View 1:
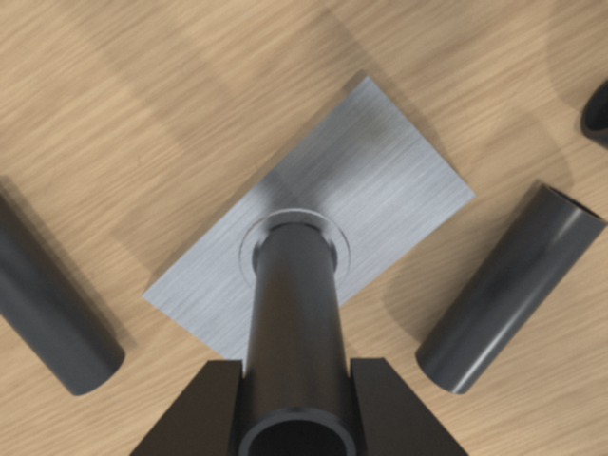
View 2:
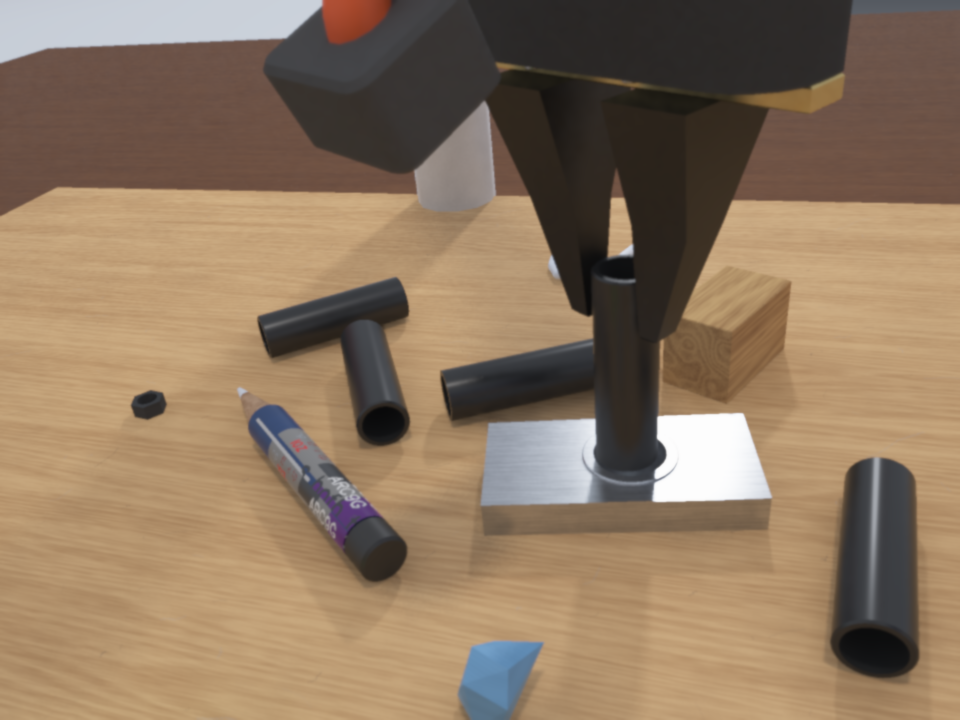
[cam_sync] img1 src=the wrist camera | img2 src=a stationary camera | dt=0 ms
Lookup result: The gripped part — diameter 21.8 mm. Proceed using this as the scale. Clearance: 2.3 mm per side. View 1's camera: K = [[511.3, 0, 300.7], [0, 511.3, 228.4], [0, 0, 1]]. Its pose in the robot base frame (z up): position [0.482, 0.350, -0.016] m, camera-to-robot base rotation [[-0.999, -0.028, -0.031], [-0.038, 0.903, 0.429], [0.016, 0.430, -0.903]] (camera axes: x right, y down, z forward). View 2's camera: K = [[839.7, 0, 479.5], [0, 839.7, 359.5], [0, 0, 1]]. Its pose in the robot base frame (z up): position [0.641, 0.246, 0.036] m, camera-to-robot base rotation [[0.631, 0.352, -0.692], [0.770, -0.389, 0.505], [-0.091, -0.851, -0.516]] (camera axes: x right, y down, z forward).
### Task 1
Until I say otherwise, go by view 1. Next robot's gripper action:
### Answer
Shift the gripped part 1.8 mm farther from the camera. Then guide it straight in.
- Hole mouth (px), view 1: (294, 260)
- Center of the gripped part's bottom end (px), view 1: (295, 257)
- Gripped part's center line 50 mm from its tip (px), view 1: (296, 370)
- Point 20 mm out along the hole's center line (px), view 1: (295, 297)
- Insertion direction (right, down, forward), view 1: [-0.02, -0.43, 0.90]
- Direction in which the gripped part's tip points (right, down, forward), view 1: [-0.02, -0.43, 0.90]
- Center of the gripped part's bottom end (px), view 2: (626, 452)
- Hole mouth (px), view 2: (630, 452)
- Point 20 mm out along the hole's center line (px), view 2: (630, 406)
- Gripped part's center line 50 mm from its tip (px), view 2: (626, 329)
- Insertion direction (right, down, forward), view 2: [0.09, 0.85, 0.52]
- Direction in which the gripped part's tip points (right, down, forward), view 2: [0.09, 0.85, 0.52]
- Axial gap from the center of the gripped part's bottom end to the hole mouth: 1.1 mm
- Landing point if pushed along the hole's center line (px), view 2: (626, 454)
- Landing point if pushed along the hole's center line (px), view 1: (295, 255)
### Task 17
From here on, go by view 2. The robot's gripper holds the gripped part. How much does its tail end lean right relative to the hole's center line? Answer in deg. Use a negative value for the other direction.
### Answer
0.0
